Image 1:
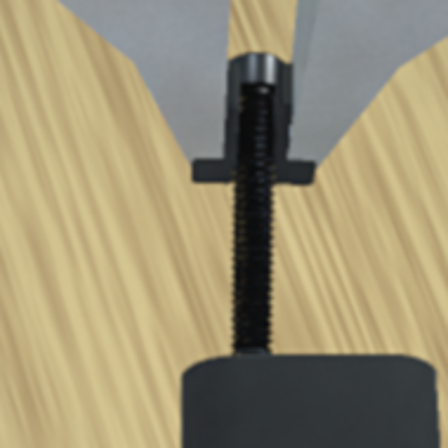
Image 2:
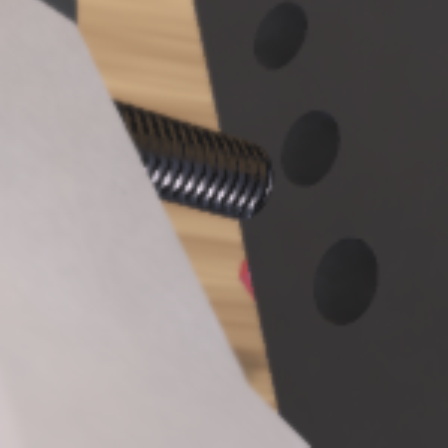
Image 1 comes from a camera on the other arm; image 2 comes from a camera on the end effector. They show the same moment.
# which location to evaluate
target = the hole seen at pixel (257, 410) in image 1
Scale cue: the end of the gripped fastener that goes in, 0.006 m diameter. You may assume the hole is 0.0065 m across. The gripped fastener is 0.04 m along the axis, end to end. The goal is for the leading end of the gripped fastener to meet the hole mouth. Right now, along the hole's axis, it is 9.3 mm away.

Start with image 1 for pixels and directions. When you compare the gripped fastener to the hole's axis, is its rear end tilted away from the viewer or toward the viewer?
toward
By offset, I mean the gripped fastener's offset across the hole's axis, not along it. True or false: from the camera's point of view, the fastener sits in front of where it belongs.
False
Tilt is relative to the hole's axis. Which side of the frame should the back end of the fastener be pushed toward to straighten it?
Left
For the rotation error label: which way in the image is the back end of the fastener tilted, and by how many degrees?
Right, 2°
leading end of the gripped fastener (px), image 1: (251, 356)
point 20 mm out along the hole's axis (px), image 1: (254, 265)
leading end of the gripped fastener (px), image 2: (245, 181)
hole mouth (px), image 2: (345, 280)
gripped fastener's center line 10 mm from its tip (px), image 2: (156, 155)
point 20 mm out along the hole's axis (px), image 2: (155, 198)
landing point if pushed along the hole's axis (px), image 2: (325, 218)
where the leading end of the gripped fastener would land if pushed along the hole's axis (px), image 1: (252, 422)
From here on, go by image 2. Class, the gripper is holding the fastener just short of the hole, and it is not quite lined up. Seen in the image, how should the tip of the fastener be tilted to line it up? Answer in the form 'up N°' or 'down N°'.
down 6°
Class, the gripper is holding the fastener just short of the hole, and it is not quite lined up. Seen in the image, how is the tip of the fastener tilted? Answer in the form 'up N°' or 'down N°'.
up 6°
